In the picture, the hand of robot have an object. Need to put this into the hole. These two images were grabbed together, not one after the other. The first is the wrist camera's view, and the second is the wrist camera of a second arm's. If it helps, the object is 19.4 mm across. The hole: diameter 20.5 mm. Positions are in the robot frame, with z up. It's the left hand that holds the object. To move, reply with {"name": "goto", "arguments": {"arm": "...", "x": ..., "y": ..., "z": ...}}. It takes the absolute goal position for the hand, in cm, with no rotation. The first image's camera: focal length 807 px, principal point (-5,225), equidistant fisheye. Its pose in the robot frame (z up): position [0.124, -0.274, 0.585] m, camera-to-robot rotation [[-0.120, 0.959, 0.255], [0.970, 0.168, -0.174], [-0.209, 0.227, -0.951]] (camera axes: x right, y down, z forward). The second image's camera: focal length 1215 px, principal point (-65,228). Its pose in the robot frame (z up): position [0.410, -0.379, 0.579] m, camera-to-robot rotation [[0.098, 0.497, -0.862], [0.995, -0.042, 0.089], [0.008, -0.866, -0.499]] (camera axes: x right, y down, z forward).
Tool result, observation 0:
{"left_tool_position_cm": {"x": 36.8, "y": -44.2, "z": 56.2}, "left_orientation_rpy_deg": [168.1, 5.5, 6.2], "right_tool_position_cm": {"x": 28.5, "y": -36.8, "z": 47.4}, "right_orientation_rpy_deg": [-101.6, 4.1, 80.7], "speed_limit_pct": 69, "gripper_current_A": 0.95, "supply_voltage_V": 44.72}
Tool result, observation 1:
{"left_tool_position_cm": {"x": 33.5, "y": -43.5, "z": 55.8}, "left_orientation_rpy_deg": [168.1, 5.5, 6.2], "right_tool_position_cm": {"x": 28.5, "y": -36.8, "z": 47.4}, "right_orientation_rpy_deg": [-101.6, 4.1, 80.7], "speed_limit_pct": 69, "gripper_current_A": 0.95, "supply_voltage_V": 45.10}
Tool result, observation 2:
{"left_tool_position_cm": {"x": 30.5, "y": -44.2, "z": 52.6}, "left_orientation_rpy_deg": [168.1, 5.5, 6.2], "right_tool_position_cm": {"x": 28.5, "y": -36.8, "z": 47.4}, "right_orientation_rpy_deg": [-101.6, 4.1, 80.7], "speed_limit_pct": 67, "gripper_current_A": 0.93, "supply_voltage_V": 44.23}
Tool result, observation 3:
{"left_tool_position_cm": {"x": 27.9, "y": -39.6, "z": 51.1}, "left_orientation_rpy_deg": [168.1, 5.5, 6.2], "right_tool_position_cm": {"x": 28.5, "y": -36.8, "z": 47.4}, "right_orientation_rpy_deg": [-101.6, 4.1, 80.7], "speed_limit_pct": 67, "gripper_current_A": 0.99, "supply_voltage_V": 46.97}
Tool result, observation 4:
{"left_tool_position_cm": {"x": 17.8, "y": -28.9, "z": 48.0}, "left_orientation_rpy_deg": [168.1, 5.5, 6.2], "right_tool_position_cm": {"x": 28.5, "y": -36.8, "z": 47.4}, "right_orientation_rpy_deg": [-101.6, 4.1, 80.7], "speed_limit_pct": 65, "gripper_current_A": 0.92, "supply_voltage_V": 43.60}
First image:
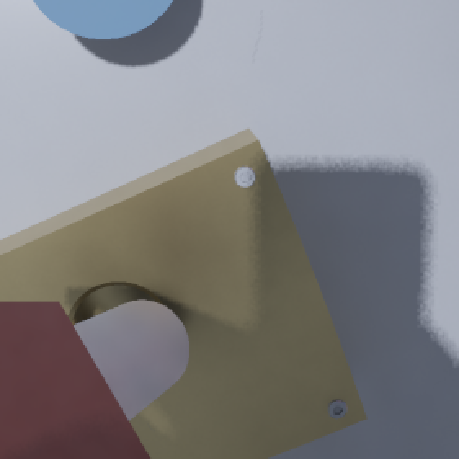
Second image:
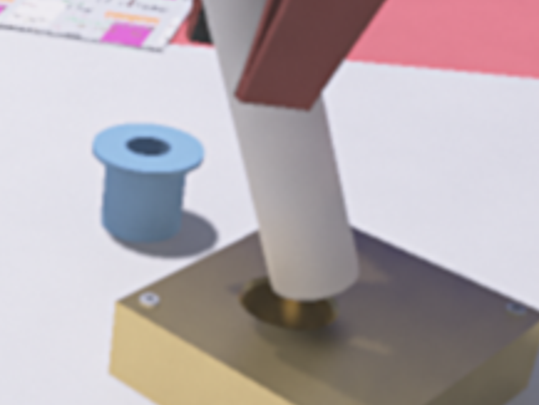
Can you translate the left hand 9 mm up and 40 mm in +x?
{"name": "goto", "arguments": {"arm": "left", "x": 21.8, "y": -28.9, "z": 48.9}}
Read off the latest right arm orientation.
[-101.6, 4.1, 80.7]
